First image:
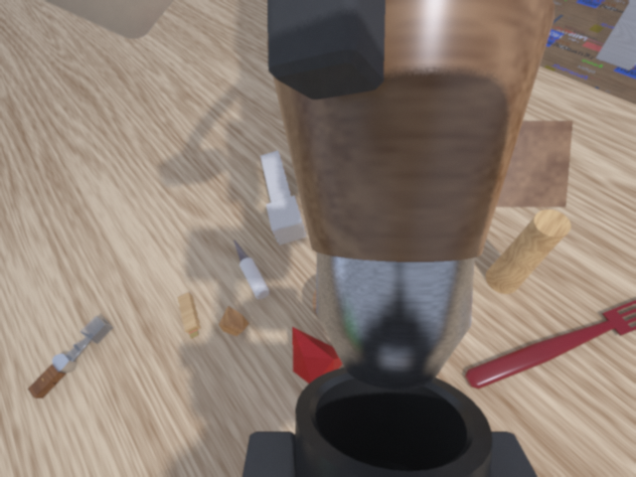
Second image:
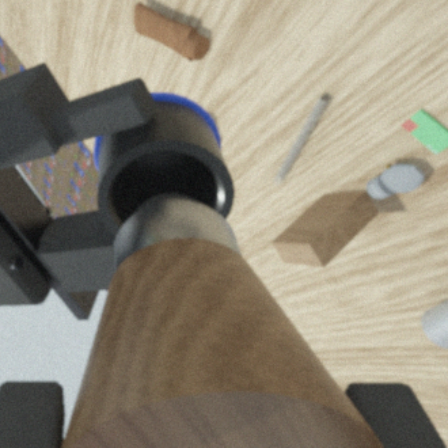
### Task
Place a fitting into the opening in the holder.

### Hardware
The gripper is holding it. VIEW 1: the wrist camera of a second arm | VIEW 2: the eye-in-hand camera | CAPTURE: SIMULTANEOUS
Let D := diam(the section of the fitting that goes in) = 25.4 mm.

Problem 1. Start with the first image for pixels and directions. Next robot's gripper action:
It's lined up and straight, so guide it straight in.
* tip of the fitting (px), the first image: (388, 364)
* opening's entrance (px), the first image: (387, 408)
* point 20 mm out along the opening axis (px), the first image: (390, 299)
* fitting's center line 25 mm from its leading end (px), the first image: (392, 221)
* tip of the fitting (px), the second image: (169, 222)
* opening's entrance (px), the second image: (165, 199)
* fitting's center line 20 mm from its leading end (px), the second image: (181, 292)
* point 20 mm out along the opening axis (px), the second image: (176, 260)
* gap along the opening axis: 8.3 mm
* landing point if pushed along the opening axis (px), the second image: (165, 199)
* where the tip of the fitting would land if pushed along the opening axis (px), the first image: (387, 408)
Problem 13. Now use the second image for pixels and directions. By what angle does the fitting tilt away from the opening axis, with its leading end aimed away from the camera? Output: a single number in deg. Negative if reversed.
0
